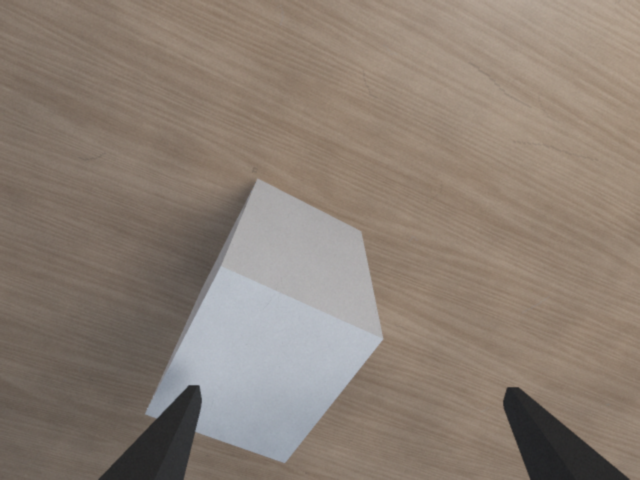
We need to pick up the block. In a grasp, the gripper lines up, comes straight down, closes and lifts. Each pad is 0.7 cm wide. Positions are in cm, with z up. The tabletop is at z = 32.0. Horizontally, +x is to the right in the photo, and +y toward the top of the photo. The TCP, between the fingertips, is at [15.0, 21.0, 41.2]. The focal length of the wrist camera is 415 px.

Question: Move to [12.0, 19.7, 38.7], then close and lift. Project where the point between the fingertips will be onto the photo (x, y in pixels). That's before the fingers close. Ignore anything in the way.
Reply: [257, 364]

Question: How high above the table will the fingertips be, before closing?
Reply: 6.7 cm

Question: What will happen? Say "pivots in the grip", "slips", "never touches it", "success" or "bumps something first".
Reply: success

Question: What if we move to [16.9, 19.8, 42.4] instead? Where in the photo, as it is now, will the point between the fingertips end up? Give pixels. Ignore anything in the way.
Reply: [426, 462]

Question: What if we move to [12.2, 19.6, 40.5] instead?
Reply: [258, 406]

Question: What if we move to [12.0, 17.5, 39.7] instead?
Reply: [258, 431]

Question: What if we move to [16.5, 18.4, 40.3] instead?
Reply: [394, 429]

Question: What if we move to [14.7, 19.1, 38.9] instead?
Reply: [336, 381]

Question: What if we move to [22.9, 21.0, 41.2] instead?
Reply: [638, 393]
